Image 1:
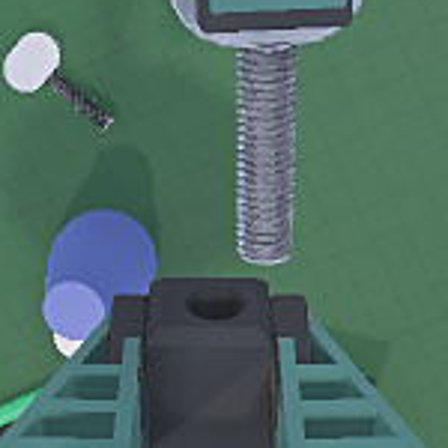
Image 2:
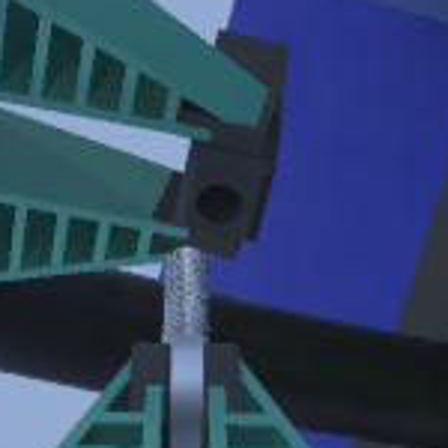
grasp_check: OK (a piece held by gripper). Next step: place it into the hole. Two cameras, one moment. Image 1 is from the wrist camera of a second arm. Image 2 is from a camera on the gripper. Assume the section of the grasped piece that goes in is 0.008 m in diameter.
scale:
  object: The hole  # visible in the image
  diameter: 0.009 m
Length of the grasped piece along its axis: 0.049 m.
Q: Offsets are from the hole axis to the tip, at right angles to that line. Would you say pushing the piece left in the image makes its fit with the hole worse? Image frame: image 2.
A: Yes
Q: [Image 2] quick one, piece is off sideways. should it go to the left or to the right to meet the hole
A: to the right
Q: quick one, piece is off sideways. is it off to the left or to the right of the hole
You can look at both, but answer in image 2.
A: to the left
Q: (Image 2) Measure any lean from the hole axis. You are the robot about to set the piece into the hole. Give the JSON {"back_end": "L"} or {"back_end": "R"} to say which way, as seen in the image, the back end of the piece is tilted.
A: {"back_end": "R"}
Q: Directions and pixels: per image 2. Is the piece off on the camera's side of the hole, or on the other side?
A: the other side
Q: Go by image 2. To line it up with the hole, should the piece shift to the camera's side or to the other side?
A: the camera's side
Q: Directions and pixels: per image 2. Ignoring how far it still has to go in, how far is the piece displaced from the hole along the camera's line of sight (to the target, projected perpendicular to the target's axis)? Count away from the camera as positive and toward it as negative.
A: +6.8 mm
